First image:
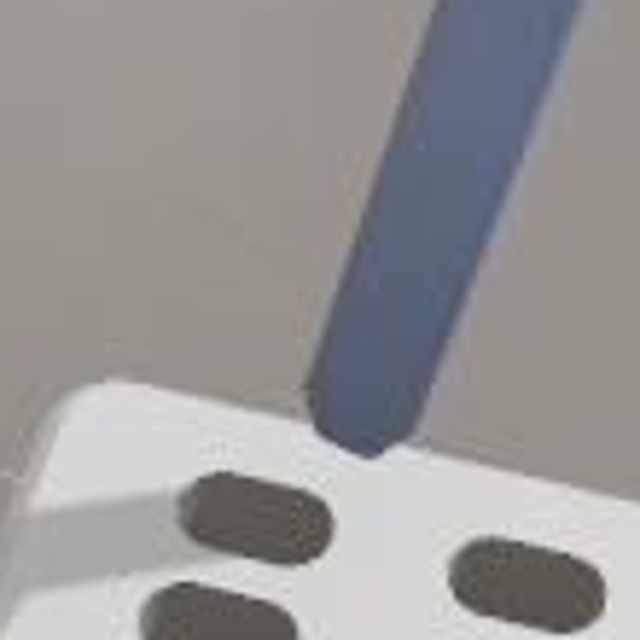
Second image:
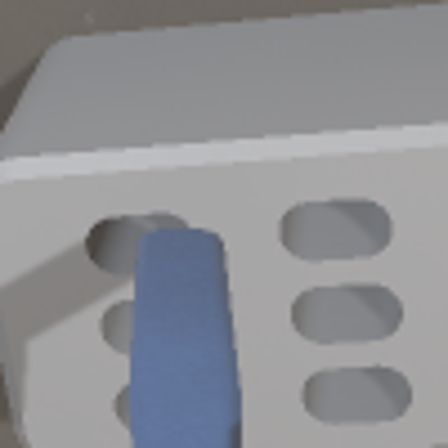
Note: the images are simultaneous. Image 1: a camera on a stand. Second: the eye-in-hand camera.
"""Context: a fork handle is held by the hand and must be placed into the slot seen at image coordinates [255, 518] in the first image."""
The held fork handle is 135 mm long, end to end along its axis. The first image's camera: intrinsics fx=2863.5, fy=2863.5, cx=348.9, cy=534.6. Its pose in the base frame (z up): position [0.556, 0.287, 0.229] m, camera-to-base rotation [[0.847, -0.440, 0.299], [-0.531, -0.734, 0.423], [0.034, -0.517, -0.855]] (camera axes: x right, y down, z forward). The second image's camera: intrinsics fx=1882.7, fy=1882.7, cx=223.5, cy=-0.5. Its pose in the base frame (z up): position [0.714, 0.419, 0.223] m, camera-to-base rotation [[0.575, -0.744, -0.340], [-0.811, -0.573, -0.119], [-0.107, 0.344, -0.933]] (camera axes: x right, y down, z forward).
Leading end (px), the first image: (347, 438)
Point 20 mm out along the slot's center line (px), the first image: (257, 373)
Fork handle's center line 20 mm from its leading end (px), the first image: (414, 257)
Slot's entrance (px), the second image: (141, 244)
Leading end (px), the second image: (180, 239)
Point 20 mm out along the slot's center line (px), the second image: (111, 336)
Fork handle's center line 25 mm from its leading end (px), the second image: (182, 312)
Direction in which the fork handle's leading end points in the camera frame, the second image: [-0.03, -0.14, 0.99]
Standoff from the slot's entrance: 7.8 mm
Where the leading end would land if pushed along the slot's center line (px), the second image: (189, 206)
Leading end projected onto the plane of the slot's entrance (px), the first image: (344, 492)
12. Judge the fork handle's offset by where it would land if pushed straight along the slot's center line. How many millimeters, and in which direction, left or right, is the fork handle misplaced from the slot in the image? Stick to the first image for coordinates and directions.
6.8 mm, right
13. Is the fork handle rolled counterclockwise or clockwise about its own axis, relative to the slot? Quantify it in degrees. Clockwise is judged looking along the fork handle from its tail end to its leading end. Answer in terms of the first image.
8° clockwise
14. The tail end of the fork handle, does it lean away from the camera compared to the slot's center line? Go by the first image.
Yes
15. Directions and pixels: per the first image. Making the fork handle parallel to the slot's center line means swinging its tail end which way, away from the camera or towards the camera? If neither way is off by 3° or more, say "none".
Towards
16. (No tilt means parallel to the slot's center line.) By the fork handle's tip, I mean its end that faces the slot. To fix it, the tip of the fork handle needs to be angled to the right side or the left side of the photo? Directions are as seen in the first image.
It needs to be angled to the right side.
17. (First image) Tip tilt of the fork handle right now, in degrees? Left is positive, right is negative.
+12°
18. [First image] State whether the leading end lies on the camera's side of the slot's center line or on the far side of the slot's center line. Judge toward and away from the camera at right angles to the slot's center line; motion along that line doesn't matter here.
Far side
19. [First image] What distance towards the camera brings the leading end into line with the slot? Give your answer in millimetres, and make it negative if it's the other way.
2.7
